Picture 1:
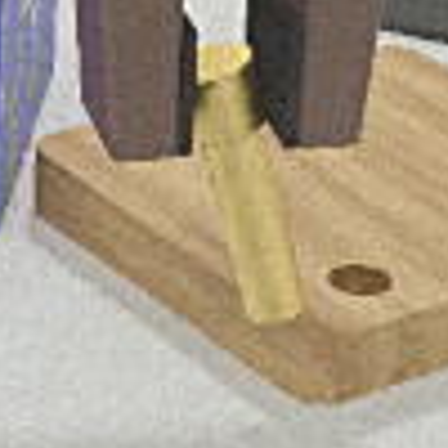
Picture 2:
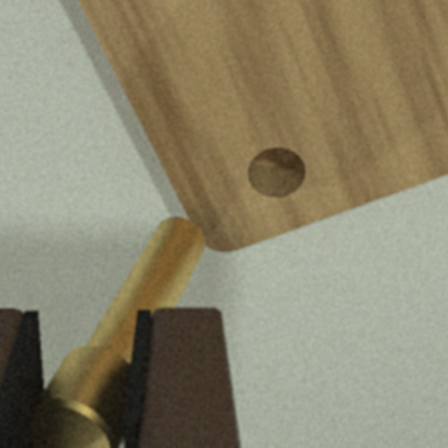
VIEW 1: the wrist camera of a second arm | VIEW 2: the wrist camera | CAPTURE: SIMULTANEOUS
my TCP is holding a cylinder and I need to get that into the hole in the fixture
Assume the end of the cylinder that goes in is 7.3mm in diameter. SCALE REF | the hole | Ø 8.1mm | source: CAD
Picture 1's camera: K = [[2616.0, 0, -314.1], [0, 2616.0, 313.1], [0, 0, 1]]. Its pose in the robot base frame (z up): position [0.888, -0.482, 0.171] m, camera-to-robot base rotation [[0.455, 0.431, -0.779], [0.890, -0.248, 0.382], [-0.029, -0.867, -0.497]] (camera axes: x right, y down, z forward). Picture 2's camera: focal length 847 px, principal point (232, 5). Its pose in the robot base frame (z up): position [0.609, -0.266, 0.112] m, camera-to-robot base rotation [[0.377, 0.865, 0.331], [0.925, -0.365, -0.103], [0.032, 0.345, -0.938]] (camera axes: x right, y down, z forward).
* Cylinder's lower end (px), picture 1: (276, 307)
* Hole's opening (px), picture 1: (359, 280)
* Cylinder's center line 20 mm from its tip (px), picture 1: (240, 171)
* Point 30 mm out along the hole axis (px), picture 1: (384, 60)
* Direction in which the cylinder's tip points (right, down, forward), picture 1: [0.33, 0.80, 0.50]
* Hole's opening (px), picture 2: (276, 172)
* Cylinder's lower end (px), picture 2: (181, 237)
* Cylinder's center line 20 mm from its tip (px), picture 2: (126, 337)
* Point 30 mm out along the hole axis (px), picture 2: (300, 324)
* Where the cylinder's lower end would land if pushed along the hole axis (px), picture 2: (181, 228)
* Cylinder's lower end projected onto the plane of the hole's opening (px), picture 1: (275, 322)

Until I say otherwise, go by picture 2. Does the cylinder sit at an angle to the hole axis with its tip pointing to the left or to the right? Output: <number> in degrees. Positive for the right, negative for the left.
+17

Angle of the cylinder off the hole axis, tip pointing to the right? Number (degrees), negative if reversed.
+17

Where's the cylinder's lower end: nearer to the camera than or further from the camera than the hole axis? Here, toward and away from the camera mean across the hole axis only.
Further

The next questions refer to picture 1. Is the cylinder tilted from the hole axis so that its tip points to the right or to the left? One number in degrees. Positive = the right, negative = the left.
+16

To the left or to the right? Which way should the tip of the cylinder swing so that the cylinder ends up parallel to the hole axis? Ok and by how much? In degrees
16° left

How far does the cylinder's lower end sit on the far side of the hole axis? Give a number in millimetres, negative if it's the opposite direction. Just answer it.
-13

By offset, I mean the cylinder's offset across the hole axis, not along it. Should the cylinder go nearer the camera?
No
